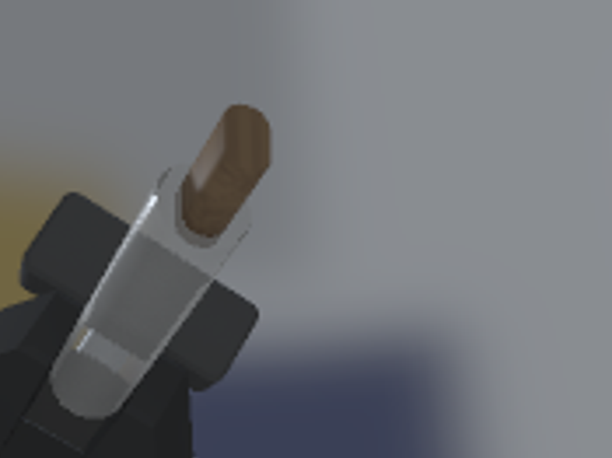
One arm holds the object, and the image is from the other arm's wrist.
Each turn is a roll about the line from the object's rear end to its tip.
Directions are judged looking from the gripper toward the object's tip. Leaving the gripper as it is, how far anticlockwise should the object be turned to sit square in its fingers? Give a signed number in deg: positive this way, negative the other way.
26
